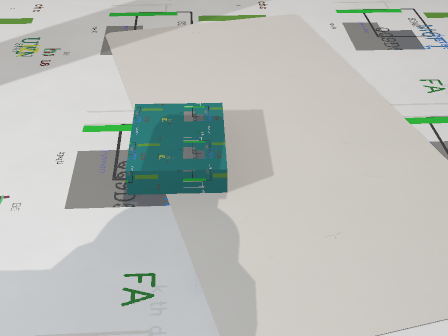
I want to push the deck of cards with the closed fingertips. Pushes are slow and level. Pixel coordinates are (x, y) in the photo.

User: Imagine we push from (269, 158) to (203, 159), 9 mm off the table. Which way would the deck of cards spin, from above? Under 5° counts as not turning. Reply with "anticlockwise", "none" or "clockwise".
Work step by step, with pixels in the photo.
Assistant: In the photo, it goes mostly left.
The center of mass is at (178, 145).
The push's line passes below the center of mass.
Pushing left, below the center of mass, turns it clockwise.
Answer: clockwise
